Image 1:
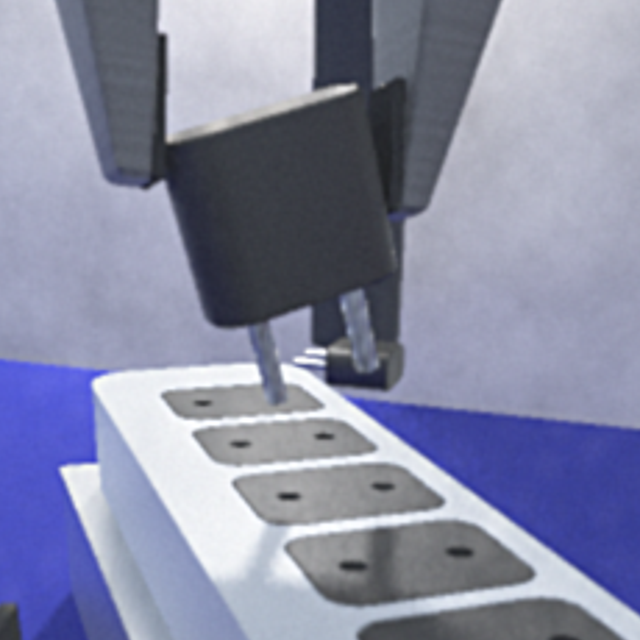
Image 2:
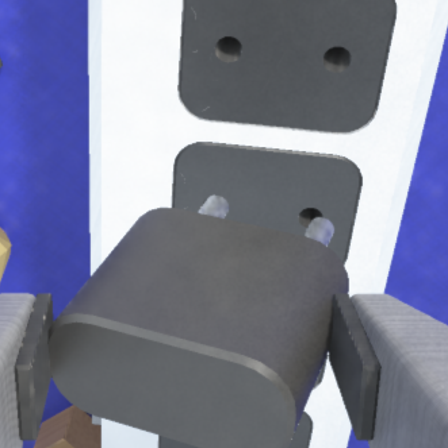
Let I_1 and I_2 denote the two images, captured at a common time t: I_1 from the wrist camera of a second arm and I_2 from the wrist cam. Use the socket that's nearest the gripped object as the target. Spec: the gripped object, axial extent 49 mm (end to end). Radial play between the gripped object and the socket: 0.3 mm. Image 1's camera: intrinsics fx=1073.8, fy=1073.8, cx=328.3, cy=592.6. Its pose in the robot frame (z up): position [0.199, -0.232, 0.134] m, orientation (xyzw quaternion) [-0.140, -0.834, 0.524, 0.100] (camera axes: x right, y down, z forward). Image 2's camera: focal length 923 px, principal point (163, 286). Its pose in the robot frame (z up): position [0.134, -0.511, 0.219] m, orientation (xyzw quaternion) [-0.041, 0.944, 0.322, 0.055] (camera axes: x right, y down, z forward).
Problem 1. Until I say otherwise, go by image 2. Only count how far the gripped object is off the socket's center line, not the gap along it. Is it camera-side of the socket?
Yes.

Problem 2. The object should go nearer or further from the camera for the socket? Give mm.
Further, 11 mm.
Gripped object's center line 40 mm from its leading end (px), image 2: (187, 351)
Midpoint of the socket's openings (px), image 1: (336, 491)
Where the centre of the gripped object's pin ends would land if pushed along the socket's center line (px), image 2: (273, 165)
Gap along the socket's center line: 17 mm
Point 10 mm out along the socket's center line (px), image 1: (338, 440)
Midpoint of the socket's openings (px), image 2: (262, 212)
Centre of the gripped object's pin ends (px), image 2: (269, 215)
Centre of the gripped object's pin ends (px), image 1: (323, 385)
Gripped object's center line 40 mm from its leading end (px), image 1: (271, 168)
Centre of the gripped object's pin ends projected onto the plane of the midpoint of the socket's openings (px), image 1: (322, 472)

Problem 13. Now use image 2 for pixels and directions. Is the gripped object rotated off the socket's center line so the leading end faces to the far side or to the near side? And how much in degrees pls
Far side, 1.2°

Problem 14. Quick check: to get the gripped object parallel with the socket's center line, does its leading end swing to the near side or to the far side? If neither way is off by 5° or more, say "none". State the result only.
none
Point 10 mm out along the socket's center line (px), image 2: (259, 241)

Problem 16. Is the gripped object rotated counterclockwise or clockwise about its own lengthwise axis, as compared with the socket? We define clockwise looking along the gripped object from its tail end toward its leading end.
Counterclockwise

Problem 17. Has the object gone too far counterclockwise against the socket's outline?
Yes

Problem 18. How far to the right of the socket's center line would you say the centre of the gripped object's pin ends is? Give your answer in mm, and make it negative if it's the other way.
1

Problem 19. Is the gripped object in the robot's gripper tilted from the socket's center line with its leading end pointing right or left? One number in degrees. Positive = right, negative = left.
14.8

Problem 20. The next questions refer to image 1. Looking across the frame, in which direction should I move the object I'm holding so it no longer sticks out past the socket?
To the right.
